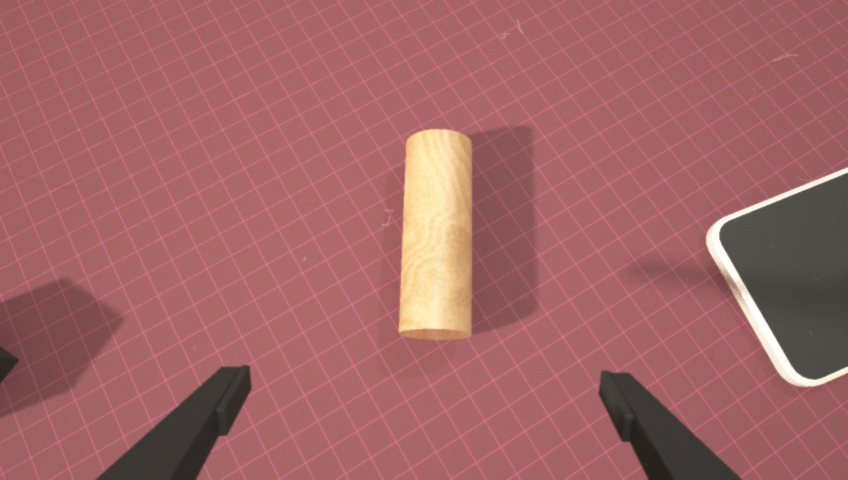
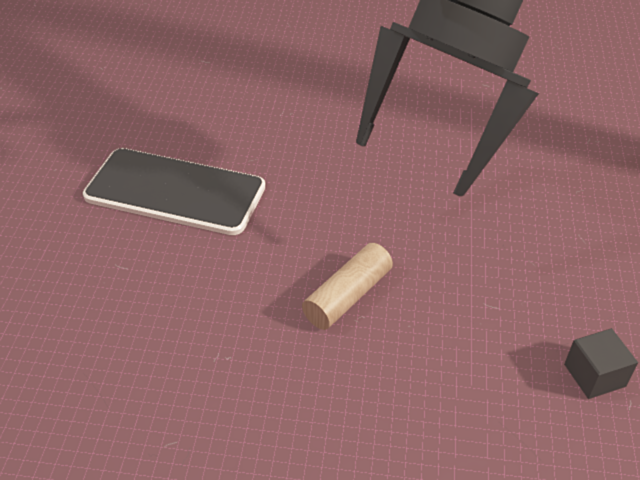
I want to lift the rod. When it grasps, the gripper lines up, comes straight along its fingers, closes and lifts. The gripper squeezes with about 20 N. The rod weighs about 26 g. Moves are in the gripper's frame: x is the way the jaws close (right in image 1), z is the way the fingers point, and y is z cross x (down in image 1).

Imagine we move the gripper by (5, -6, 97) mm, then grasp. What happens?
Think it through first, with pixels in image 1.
Open fingertips: (335, 232) and (546, 235)
Their height above the table: 16 mm
Way in: clear.
The fingers overlap it by 15 mm from their tips.
Width at the pads: 25 mm
Once gripped, the pads press on it about 5° from head-on.
Weight: about 26 g
Center of mass: (437, 235)
The pads can hold that.
Answer: It's held firmly, and lifts cleanly.

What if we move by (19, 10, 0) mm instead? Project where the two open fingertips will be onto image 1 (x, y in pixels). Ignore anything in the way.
(334, 416) and (675, 421)

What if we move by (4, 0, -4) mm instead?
(261, 386) and (620, 392)
